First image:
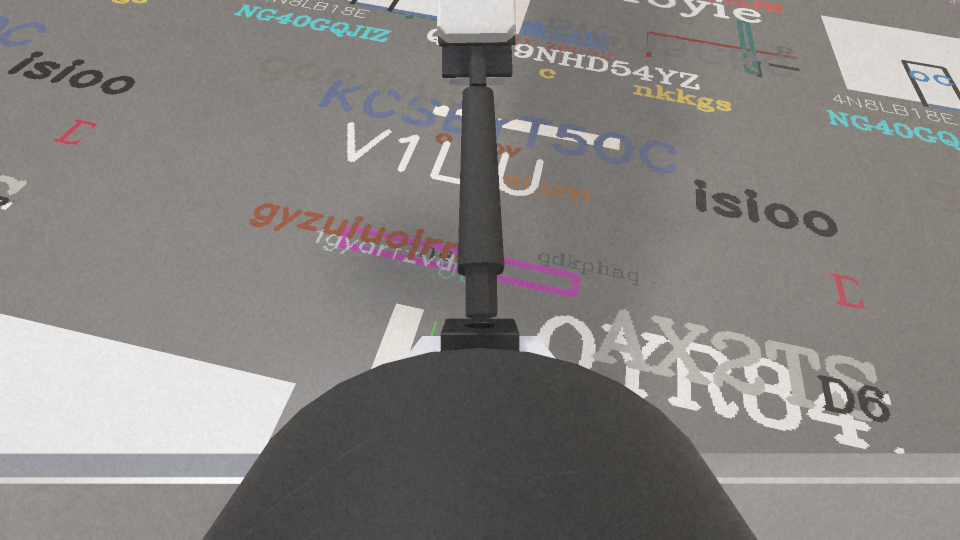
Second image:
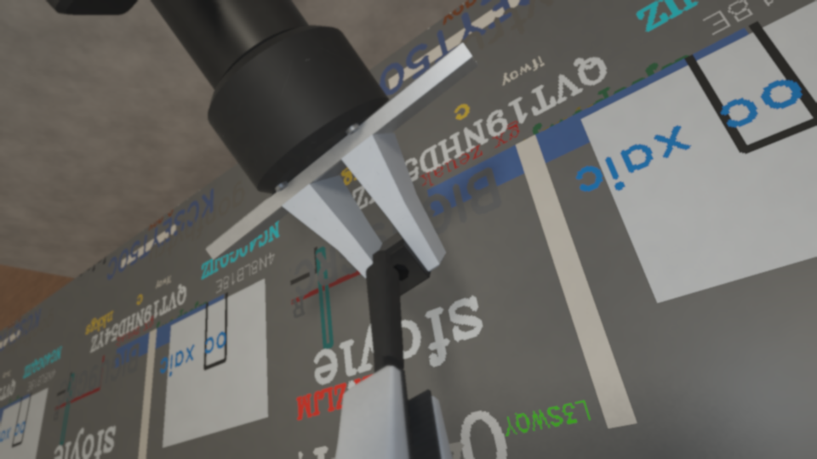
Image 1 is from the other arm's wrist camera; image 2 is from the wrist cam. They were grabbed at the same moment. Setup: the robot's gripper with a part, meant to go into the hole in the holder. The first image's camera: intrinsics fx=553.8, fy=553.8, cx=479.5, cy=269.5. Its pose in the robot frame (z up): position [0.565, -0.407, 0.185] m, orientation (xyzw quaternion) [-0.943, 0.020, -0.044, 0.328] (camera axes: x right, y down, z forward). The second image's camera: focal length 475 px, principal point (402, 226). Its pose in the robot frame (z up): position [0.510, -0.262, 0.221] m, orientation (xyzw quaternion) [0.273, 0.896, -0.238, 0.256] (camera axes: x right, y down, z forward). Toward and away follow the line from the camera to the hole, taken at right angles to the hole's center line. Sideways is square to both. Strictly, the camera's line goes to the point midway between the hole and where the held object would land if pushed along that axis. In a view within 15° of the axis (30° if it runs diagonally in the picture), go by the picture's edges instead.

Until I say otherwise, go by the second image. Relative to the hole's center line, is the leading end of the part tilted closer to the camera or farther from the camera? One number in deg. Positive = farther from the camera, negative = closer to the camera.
-10
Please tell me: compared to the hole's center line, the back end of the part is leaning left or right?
Right
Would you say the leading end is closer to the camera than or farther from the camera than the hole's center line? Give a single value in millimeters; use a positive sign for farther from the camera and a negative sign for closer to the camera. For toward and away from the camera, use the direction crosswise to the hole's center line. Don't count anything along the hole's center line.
-4.6
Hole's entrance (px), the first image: (479, 325)
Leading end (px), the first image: (481, 316)
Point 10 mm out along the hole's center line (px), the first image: (479, 276)
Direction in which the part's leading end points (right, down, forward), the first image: [0.02, 0.97, -0.25]
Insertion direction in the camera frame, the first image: [0.00, 1.00, 0.10]
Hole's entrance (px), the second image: (399, 272)
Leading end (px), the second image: (380, 256)
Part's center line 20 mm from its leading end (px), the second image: (384, 297)
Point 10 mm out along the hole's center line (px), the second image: (395, 285)
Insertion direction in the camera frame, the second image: [0.14, -0.33, 0.93]
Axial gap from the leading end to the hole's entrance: 3.6 mm
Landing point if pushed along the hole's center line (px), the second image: (382, 252)
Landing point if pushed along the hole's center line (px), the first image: (481, 334)
